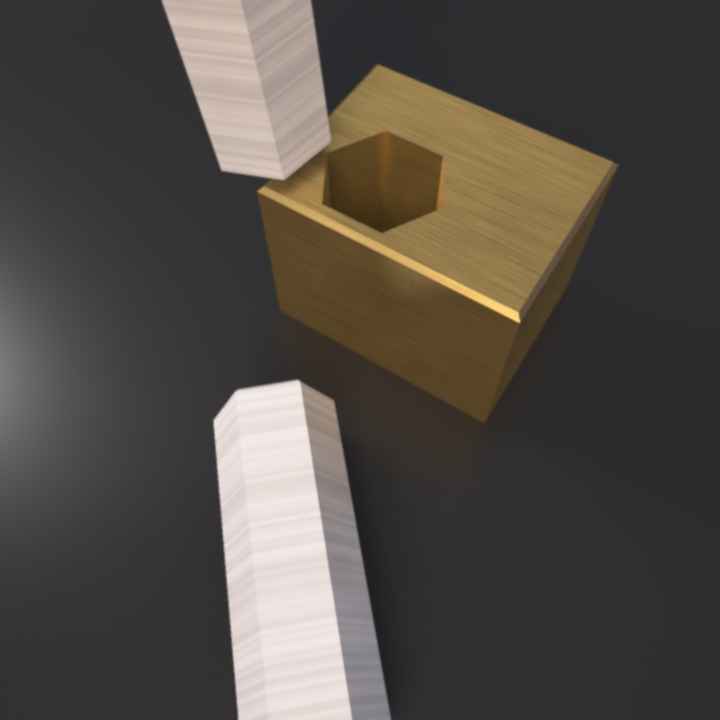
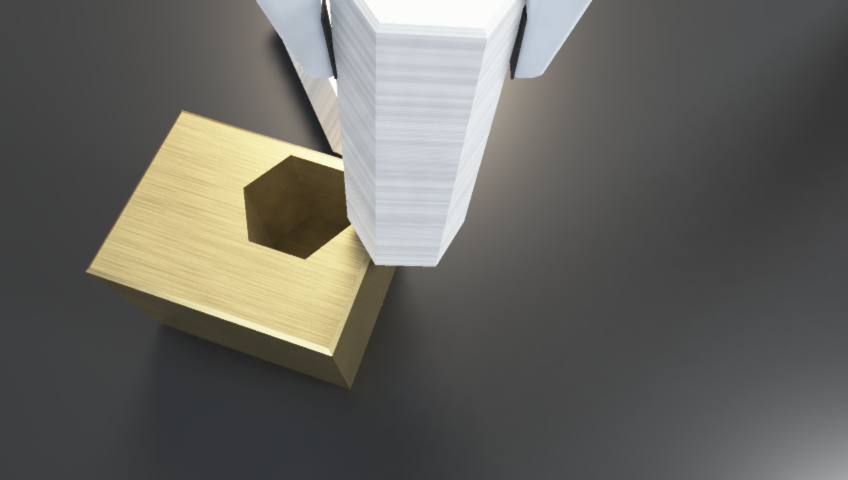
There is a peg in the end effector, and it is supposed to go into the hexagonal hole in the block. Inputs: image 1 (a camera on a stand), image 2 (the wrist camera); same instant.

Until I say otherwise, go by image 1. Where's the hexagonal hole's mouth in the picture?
(383, 179)
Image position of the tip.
(270, 136)
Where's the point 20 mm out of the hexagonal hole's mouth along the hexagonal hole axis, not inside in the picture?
(385, 127)
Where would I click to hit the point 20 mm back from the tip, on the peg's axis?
(257, 83)
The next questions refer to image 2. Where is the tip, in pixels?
(406, 221)
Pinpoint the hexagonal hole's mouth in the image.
(297, 205)
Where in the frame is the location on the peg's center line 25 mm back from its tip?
(409, 182)
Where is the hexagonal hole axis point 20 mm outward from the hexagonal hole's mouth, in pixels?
(286, 176)
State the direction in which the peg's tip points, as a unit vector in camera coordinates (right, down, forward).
[-0.07, 0.44, 0.90]
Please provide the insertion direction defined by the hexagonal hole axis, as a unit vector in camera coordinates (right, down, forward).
[-0.02, 0.39, 0.92]
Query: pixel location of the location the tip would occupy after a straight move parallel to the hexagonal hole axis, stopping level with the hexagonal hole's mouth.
(406, 224)
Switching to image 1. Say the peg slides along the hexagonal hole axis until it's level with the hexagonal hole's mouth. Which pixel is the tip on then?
(271, 142)
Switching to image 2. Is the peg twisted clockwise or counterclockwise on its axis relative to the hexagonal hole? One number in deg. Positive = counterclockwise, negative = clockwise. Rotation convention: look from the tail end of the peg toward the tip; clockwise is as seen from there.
18
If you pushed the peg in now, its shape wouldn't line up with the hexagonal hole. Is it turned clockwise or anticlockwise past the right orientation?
It's turned anticlockwise past it.
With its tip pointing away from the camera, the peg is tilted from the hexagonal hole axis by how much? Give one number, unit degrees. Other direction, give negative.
-2
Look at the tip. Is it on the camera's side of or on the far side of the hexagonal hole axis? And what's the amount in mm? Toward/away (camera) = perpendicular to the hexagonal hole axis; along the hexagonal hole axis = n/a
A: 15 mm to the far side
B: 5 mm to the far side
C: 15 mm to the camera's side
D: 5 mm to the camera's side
C
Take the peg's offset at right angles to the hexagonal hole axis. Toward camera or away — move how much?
15 mm away from the camera.
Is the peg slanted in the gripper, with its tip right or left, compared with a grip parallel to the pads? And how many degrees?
4 degrees left
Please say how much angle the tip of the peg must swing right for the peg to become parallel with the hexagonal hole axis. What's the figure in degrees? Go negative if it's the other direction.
3
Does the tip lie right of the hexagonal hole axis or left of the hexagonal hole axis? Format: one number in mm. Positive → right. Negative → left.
35
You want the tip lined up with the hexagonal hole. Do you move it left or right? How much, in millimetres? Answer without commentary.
35 mm left
